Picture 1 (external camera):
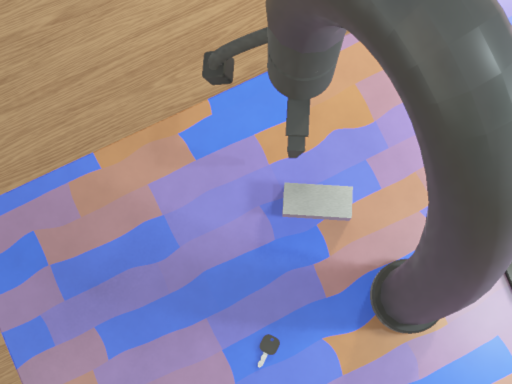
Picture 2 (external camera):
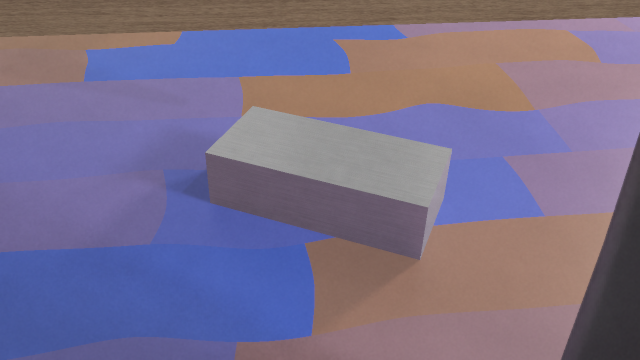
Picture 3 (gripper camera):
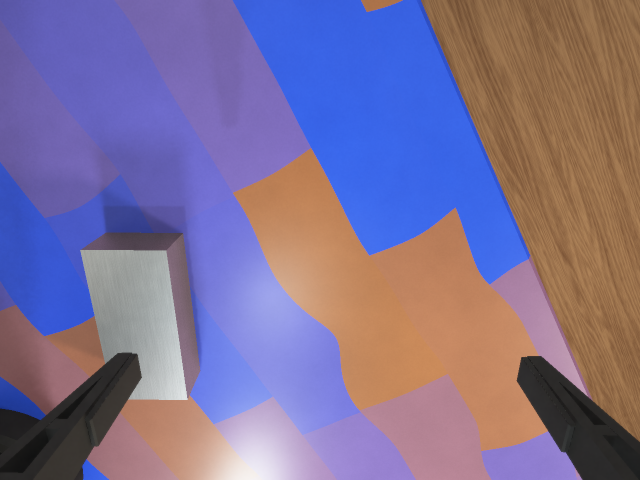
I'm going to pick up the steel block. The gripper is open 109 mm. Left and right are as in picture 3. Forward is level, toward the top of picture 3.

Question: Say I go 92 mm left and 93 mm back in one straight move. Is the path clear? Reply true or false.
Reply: true
